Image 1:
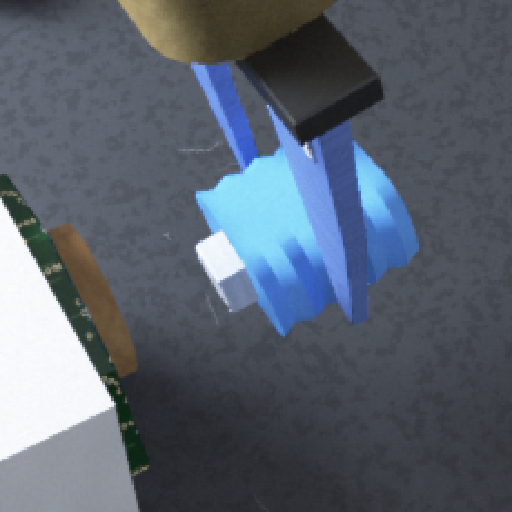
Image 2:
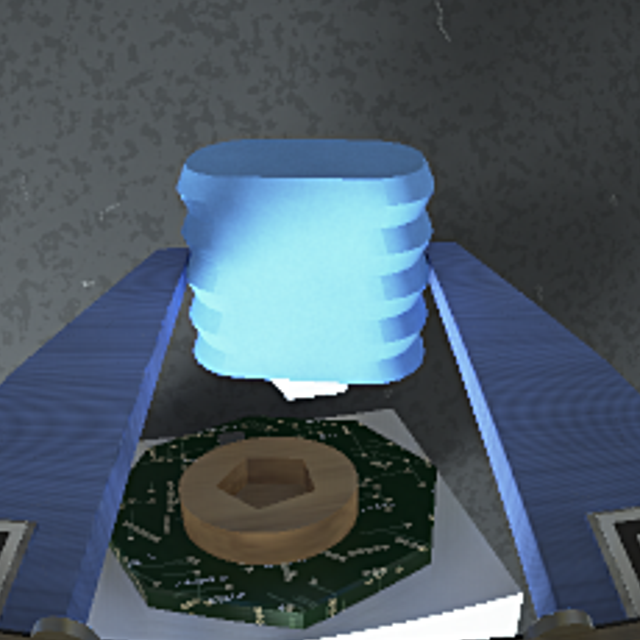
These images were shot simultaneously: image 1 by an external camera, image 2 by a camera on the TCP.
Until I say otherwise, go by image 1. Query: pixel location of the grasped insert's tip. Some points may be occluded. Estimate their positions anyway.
(213, 279)
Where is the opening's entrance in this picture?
(101, 297)
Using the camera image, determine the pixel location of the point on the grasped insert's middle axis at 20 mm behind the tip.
(282, 238)
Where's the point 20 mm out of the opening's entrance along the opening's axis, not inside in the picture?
(172, 264)
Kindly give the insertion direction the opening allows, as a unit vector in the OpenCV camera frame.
[-0.88, 0.44, -0.20]
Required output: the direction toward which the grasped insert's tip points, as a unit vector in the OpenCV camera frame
[-0.86, 0.51, -0.03]
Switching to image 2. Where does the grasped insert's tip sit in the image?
(309, 374)
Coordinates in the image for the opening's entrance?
(267, 479)
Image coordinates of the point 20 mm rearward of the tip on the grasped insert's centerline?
(307, 288)
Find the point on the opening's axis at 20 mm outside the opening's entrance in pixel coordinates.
(260, 400)
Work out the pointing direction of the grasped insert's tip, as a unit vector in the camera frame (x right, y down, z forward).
[0.04, 0.90, 0.44]
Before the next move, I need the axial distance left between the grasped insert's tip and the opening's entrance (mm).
26 mm
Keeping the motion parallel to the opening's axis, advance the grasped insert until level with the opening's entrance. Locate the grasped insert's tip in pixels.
(314, 479)
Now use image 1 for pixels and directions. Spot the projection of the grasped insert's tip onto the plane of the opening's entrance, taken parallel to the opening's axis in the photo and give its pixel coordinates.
(118, 323)
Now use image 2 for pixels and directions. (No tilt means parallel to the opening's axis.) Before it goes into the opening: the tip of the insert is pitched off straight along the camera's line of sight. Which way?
Away from the lens
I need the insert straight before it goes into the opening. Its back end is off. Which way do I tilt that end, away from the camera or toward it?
Away from the camera.
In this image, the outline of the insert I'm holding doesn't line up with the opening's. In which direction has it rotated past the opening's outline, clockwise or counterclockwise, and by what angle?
Clockwise, 18.8°.
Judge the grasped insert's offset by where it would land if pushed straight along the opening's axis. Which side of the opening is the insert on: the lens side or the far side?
the lens side
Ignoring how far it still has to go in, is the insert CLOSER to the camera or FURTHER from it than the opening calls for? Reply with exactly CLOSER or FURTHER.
CLOSER
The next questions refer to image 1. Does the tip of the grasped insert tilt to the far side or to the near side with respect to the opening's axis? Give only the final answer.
far side
